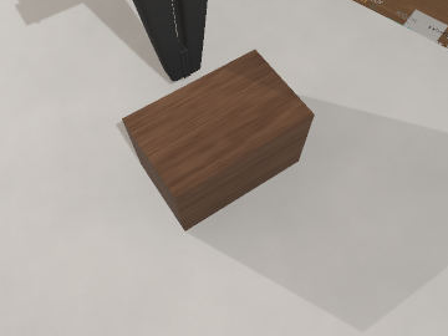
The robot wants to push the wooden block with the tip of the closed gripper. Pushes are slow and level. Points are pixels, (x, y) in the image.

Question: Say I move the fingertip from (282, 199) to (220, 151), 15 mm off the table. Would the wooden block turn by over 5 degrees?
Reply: No.
